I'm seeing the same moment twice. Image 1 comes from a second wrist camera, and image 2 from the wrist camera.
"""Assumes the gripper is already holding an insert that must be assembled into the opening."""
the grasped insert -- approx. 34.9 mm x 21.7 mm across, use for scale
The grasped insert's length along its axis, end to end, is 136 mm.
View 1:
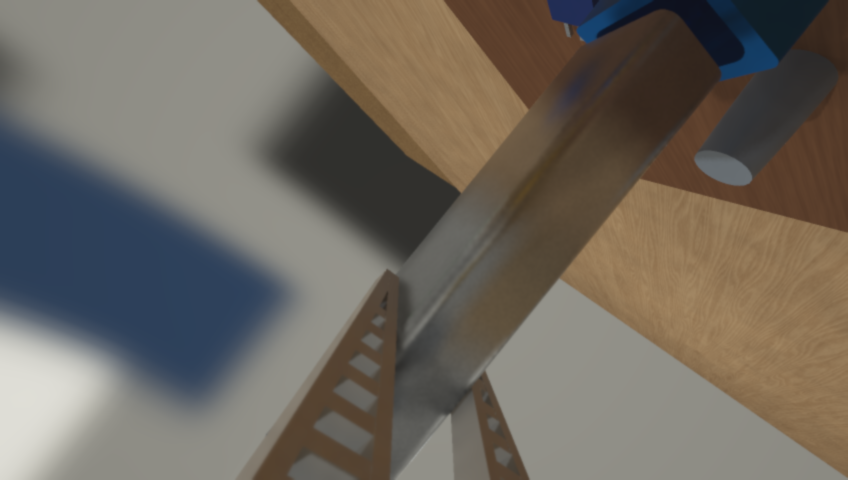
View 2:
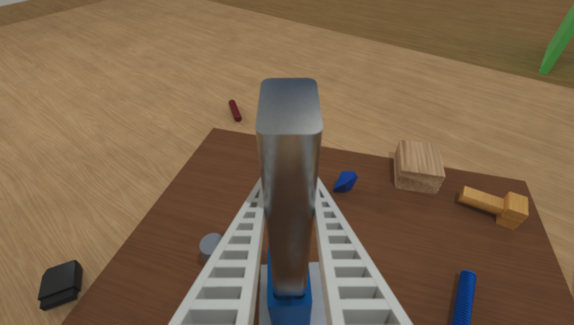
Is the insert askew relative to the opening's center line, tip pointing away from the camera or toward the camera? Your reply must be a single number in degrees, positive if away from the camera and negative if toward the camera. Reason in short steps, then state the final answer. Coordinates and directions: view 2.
Tip at [289, 269]
50 mm back along its center line: [289, 231]
If it were straight, that would be at [288, 230]
The difference has a component of 1.4 px toward the camera
At about 1.53 px/mm, that's 1.4 / 1.53 = 0.9 mm
Its rear end leans asin(0.9 / 50) = 1° that way, so its tip points away from the camera
Answer: 1
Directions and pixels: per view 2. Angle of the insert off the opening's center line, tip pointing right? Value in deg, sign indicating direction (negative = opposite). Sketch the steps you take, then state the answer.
Tip at [289, 269]
50 mm back along its center line: [289, 231]
If it were straight, that would be at [288, 230]
The difference has a component of 1.2 px right
At about 1.75 px/mm, that's 1.2 / 1.75 = 0.7 mm
Its rear end leans asin(0.7 / 50) = 1° that way, so its tip points left
Answer: -1
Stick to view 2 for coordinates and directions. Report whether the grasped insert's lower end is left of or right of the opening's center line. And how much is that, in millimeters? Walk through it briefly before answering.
Tip at [289, 269], opening at [288, 273]
Gap along the axis ≈ 6.8 mm
Pushed straight in, it lands at [289, 273]
Its miss has a component of 1.5 px right
Scale that way ≈ 1.4 px/mm
Offset = 1.5 / 1.4 = 1.1 mm
Answer: Right, 1.1 mm
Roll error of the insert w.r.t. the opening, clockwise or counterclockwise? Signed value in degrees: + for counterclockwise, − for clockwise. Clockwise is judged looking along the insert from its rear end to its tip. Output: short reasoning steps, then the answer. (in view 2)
Across its tip, its midline runs from [274, 269] to [305, 269]
Matched to the opening, that would run from [274, 270] to [305, 268]
So it's rolled about 2° clockwise
Answer: -2
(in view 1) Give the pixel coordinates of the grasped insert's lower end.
[640, 63]
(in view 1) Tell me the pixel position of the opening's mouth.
[660, 44]
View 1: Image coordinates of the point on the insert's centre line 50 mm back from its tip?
[513, 220]
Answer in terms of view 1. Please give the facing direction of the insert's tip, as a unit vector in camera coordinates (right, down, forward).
[0.63, -0.78, 0.00]
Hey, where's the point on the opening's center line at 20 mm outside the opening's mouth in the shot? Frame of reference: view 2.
[287, 260]
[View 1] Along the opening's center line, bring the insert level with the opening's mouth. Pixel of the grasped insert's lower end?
[657, 41]
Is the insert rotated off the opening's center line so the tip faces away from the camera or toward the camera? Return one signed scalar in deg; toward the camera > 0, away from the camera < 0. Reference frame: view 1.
-1
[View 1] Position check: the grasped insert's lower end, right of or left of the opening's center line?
Left
